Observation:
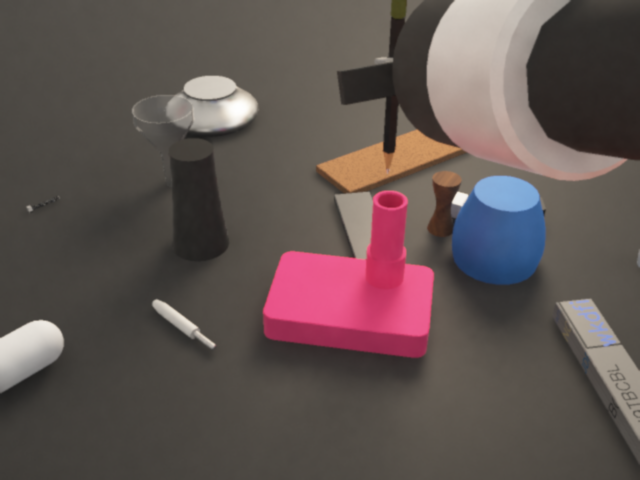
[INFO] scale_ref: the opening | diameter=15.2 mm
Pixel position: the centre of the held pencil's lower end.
(387, 173)

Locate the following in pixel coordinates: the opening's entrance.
(390, 200)

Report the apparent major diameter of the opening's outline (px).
26 px

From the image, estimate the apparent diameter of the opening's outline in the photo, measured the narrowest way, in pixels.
14 px

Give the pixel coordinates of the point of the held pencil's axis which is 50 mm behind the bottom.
(392, 97)

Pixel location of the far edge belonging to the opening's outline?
(390, 192)

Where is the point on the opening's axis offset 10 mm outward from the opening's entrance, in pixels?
(391, 185)

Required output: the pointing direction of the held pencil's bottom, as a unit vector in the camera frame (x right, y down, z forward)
[0.00, 0.76, 0.64]

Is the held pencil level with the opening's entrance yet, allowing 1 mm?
no

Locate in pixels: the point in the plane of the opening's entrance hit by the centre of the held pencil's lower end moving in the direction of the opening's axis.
(385, 195)

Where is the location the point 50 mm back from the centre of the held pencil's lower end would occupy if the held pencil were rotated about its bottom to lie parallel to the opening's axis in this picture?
(393, 95)

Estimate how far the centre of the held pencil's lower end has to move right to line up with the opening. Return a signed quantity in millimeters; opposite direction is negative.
+3

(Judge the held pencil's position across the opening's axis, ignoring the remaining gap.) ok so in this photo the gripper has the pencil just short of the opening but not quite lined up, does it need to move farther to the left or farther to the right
farther to the right

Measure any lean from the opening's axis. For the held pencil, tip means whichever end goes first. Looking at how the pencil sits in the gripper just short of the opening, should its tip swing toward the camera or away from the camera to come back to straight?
Its tip should swing 3° toward the camera.

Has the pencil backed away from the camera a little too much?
Yes

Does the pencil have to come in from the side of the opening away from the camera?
Yes

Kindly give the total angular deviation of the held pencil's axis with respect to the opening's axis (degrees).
3°
